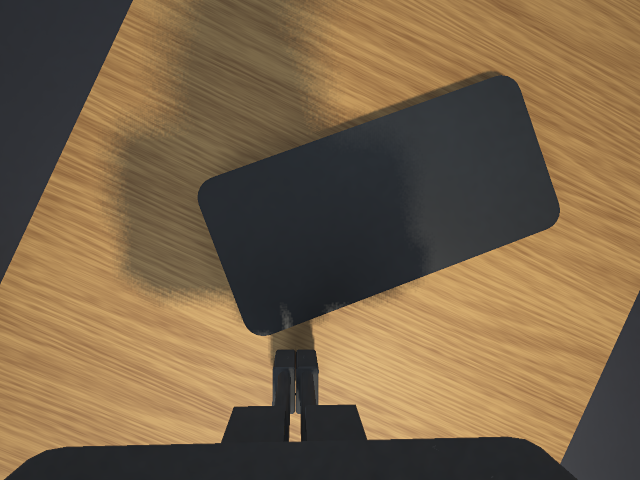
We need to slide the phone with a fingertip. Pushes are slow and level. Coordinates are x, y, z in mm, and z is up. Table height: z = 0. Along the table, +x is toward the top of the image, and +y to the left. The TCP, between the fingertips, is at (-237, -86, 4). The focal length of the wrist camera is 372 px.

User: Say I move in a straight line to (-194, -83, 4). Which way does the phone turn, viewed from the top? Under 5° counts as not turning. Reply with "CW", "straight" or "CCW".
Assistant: CW
